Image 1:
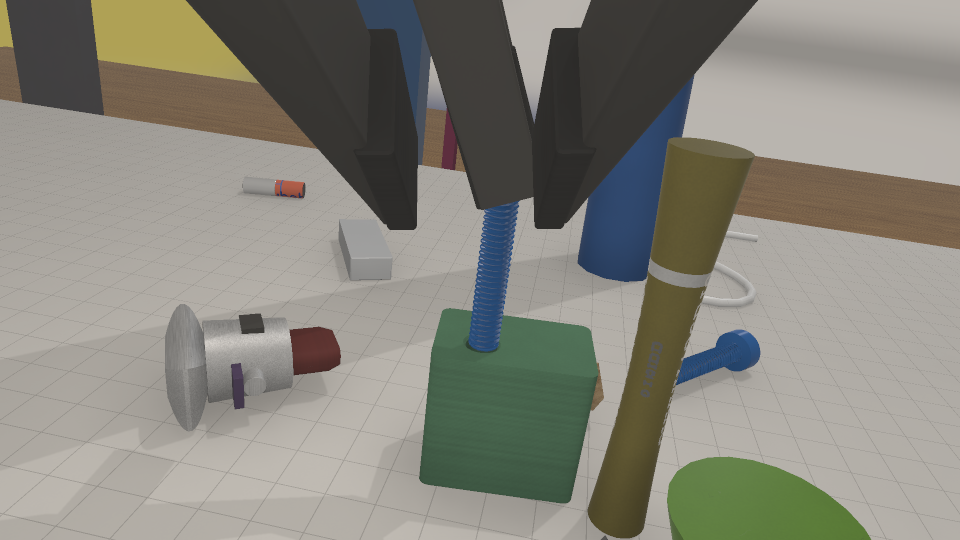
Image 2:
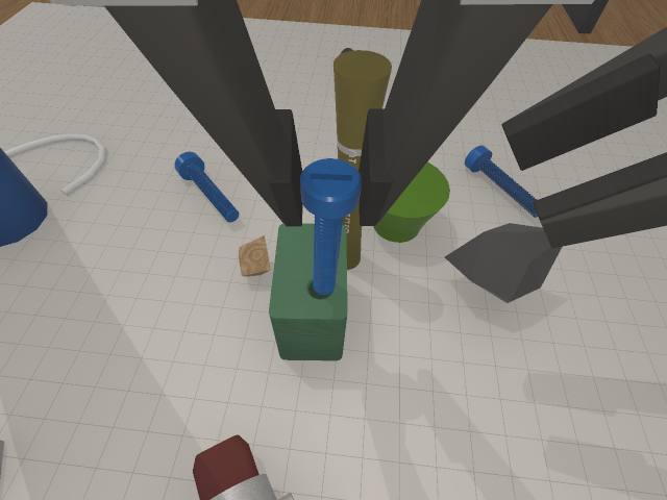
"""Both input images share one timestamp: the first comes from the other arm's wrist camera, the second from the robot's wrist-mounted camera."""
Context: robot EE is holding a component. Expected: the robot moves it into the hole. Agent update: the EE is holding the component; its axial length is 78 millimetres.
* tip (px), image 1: (483, 343)
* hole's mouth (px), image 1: (481, 343)
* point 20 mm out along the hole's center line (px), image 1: (488, 296)
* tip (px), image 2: (324, 285)
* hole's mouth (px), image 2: (320, 287)
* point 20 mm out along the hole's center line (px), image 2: (320, 266)
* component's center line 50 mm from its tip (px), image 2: (328, 225)
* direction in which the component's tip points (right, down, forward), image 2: [-0.05, 0.59, 0.81]
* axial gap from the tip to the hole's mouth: 1.0 mm
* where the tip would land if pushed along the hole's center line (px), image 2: (324, 286)
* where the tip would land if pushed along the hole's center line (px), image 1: (483, 346)

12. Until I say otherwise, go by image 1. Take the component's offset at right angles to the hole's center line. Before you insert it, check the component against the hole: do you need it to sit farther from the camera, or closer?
Farther

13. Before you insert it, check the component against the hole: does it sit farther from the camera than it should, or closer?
Closer

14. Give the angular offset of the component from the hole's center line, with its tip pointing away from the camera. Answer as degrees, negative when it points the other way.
2
